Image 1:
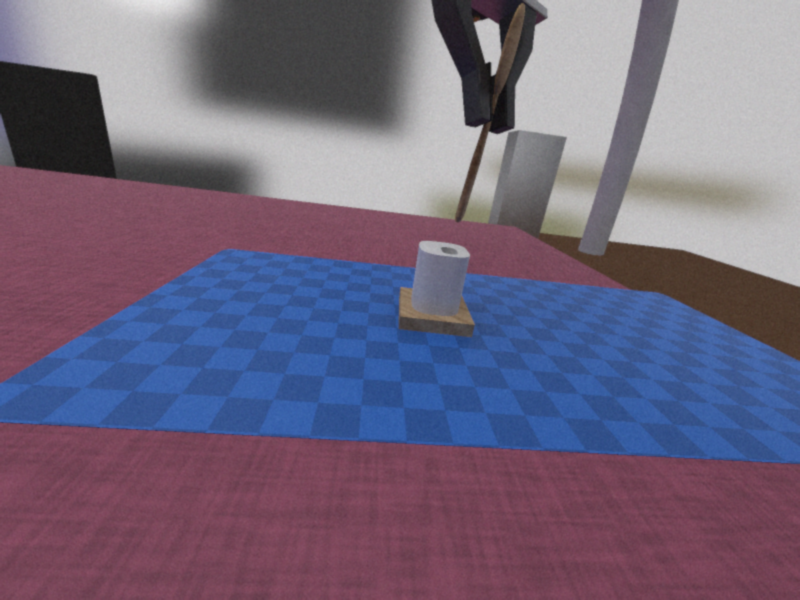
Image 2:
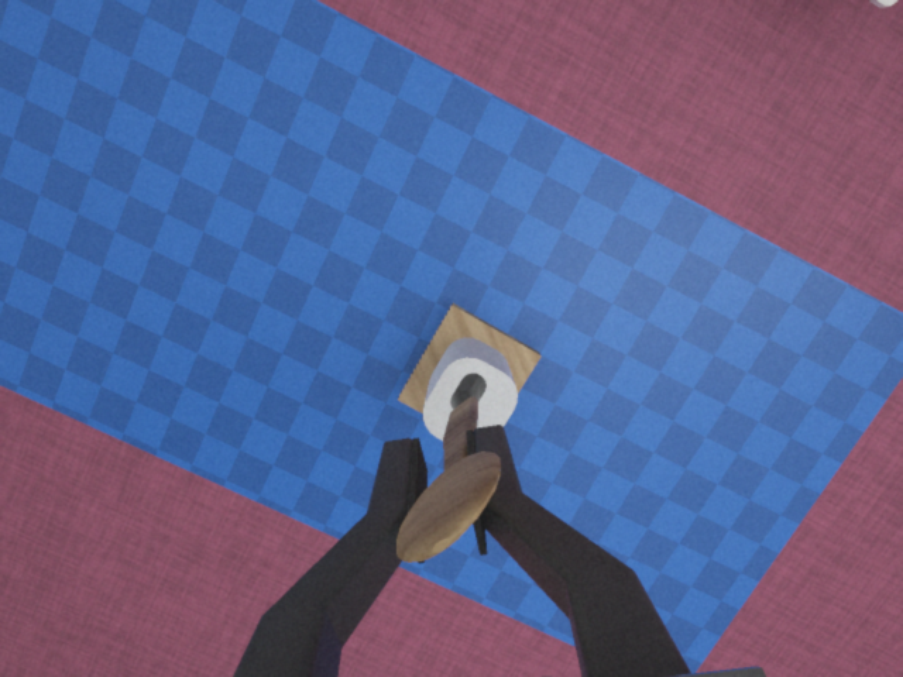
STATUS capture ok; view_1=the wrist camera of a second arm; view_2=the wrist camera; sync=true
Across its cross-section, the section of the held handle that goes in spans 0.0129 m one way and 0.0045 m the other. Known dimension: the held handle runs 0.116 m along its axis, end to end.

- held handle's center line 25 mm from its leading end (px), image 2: (461, 422)
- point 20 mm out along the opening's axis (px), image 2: (468, 409)
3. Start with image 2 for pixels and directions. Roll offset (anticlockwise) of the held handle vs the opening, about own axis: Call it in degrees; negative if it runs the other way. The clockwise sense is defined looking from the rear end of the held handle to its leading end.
-22
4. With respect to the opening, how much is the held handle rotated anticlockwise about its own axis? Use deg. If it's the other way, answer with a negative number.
-22
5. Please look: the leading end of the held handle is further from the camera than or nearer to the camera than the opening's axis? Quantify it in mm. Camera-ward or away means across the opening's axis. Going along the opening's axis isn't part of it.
1.3 mm nearer
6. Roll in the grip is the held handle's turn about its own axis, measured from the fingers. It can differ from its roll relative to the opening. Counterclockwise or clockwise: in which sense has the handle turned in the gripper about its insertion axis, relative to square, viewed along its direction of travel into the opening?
Counterclockwise
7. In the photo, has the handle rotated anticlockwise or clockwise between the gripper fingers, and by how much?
It has rotated 29° anticlockwise between the fingers.
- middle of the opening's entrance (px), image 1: (449, 250)
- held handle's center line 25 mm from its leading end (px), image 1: (469, 183)
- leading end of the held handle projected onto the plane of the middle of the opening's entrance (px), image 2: (464, 391)
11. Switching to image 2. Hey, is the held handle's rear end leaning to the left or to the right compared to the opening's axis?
left
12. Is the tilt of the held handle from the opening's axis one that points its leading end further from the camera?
yes
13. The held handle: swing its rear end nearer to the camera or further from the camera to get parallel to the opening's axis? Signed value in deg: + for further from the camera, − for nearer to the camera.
+7
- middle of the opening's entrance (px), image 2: (468, 393)
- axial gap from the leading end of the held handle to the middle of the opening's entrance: 20.9 mm
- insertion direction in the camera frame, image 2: [0.02, -0.20, 0.98]
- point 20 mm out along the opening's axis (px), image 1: (454, 222)
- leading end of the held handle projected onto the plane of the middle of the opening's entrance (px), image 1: (452, 251)
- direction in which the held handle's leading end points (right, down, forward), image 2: [0.06, -0.08, 0.99]
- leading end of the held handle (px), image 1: (458, 221)
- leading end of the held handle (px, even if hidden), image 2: (464, 406)
